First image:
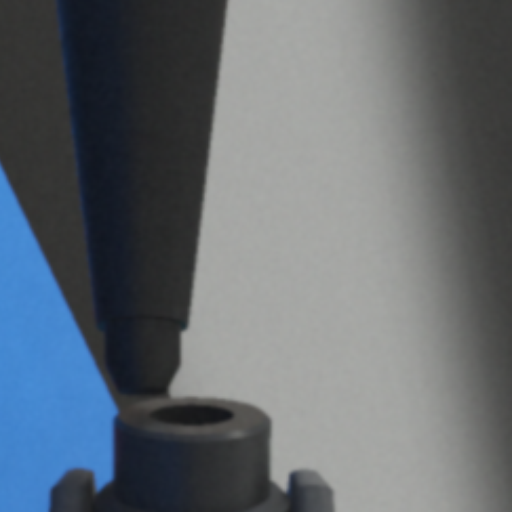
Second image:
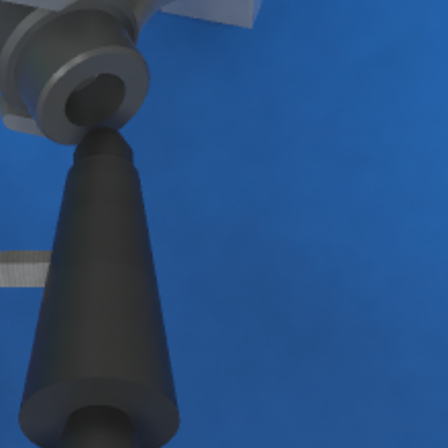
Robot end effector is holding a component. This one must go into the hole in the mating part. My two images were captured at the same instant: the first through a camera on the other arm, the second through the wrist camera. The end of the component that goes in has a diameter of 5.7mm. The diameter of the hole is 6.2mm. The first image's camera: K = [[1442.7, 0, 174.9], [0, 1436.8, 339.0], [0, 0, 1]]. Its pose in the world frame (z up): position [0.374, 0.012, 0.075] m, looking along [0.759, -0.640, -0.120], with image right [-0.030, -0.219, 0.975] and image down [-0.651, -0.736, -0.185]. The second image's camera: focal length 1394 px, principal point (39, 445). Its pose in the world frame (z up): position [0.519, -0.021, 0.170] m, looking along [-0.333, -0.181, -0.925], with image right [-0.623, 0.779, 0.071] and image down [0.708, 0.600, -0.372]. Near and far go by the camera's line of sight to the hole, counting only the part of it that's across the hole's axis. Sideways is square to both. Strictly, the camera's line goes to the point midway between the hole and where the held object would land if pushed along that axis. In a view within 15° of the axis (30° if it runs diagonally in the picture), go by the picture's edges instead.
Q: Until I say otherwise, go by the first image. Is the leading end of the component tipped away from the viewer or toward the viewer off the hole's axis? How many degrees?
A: 24 deg toward
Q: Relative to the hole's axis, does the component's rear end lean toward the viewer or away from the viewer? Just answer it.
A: Away
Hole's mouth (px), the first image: (192, 414)
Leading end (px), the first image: (142, 391)
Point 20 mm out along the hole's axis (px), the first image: (193, 138)
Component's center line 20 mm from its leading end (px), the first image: (142, 132)
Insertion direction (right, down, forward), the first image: [0.00, 0.98, 0.20]
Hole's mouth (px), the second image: (95, 100)
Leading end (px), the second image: (103, 140)
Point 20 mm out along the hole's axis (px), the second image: (188, 252)
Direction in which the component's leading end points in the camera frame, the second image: [0.04, -0.86, 0.51]
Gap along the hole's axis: 0.002 m
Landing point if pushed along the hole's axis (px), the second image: (96, 128)
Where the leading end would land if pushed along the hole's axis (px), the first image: (142, 414)
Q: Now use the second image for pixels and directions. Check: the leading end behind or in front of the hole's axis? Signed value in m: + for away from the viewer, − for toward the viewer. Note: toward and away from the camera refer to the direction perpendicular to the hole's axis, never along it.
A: 0.003
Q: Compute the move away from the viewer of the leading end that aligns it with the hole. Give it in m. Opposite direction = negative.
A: -0.003
